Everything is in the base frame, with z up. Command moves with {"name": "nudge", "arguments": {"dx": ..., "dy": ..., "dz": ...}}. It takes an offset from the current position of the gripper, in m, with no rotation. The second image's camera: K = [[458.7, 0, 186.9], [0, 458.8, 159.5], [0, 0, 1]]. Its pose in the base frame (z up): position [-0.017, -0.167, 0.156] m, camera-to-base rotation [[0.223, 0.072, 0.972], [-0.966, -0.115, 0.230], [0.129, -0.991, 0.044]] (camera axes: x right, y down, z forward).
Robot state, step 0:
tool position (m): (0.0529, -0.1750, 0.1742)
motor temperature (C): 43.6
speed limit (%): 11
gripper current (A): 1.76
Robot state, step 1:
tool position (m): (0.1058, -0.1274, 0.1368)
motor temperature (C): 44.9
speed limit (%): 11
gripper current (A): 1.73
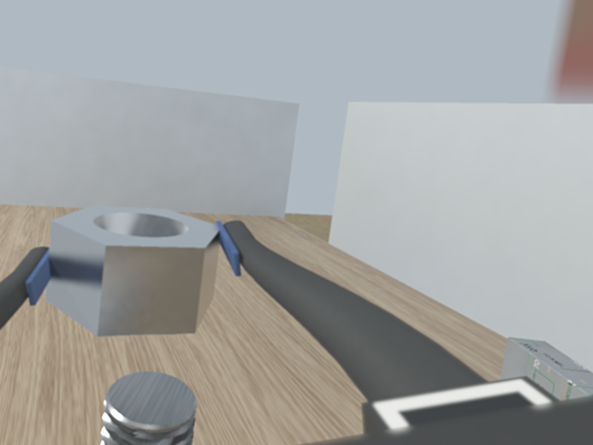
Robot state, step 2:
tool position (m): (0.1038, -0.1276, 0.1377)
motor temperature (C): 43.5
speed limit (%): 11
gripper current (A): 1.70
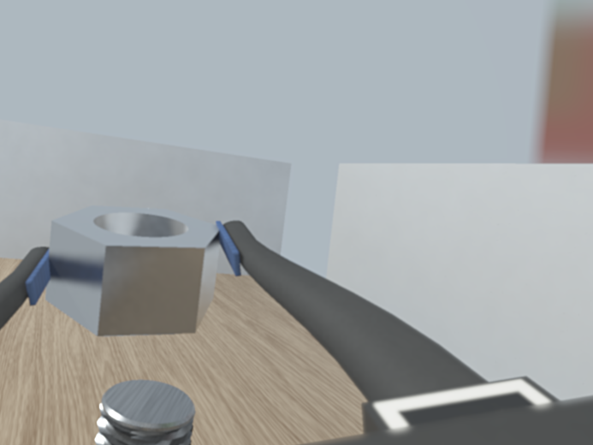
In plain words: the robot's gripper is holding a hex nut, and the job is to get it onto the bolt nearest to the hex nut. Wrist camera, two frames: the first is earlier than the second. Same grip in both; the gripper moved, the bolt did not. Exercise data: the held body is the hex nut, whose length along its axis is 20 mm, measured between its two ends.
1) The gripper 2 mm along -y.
{"name": "nudge", "arguments": {"dx": 0.0000, "dy": -0.0020, "dz": 0.0000}}
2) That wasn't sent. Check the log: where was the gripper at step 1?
(0.1058, -0.1274, 0.1368)
